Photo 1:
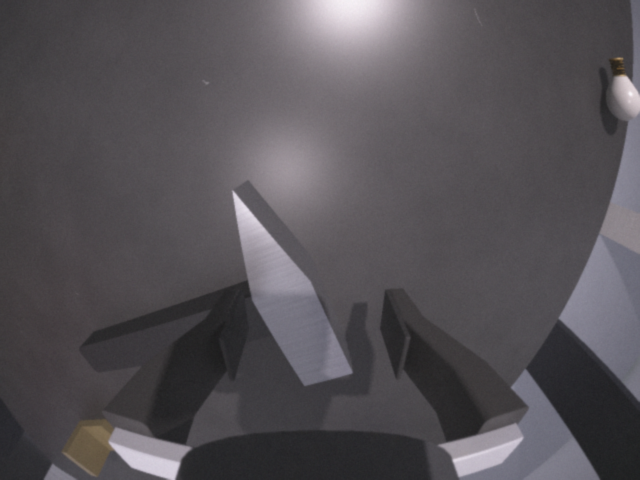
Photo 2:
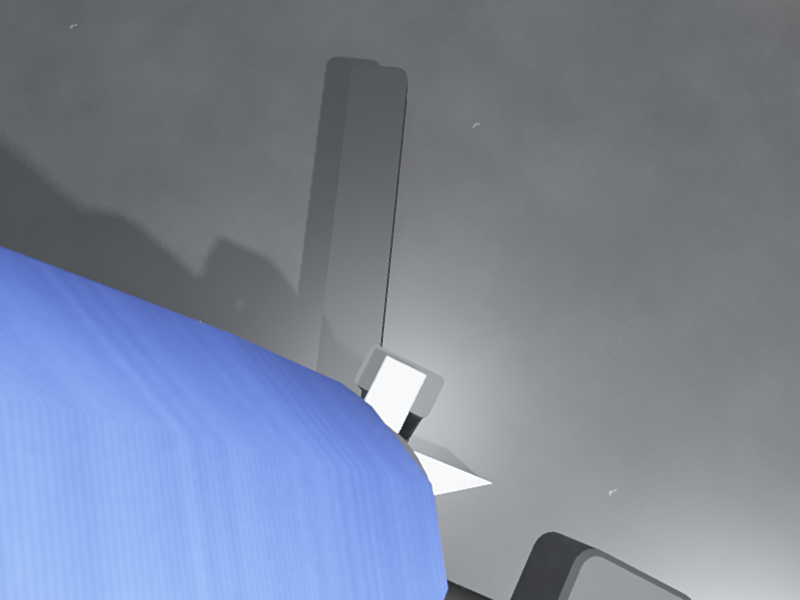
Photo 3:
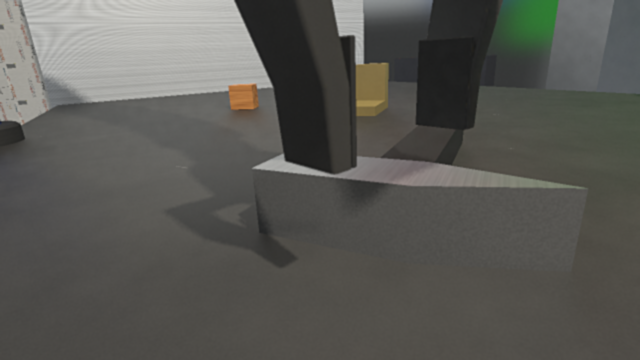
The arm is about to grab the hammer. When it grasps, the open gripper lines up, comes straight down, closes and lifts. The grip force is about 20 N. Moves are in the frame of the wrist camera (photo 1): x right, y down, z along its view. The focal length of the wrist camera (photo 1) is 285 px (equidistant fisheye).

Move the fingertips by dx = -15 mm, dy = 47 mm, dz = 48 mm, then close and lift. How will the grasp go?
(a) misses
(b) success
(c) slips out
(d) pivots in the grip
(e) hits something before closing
e
